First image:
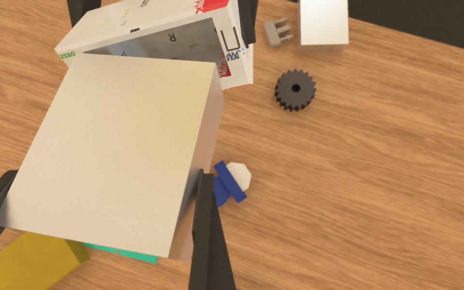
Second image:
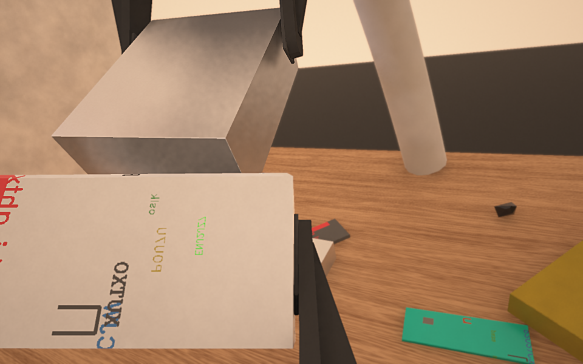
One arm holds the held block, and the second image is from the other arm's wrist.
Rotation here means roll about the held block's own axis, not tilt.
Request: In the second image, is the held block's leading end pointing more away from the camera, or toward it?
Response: toward
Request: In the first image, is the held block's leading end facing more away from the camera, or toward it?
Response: away
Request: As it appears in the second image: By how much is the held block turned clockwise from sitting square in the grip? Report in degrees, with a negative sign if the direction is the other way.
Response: 7
